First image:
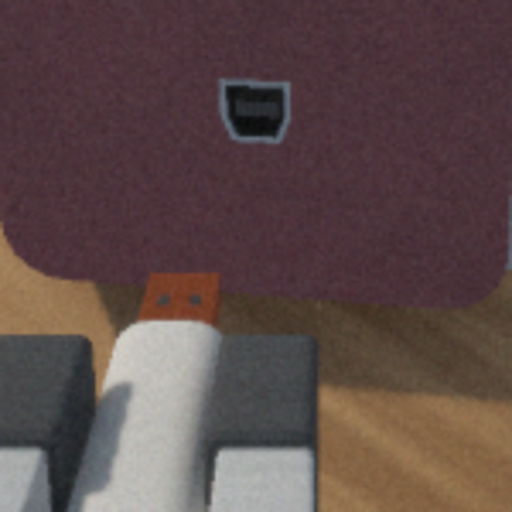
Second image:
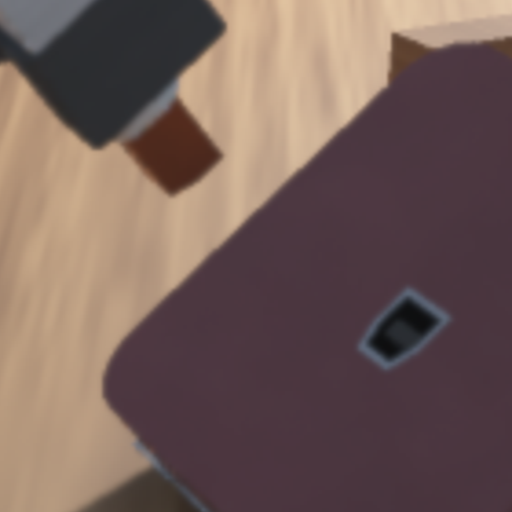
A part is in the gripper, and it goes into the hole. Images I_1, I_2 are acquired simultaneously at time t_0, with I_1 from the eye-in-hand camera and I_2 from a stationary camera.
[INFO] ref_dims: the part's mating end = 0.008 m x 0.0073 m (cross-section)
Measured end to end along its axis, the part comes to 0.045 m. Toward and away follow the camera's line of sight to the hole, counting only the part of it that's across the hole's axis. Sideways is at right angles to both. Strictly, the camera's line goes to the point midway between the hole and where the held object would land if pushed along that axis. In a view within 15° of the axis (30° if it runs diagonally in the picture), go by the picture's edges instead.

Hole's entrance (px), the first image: [255, 111]
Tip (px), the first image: [186, 299]
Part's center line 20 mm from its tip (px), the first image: [162, 413]
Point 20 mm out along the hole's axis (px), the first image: [221, 176]
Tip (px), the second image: [183, 165]
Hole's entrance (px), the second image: [401, 330]
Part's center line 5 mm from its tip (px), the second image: [161, 137]
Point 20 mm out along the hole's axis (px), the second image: [311, 219]
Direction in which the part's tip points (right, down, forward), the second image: [0.49, 0.53, 0.70]
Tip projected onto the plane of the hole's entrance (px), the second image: [354, 373]
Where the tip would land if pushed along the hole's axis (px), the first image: [254, 157]

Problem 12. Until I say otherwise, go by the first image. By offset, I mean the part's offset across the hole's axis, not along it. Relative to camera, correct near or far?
Near

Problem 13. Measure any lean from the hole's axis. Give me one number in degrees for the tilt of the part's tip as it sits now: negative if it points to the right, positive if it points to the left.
+7.9°

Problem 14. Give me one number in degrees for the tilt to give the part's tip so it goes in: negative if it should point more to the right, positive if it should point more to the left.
-7.9°

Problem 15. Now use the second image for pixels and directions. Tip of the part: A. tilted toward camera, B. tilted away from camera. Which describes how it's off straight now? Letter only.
B
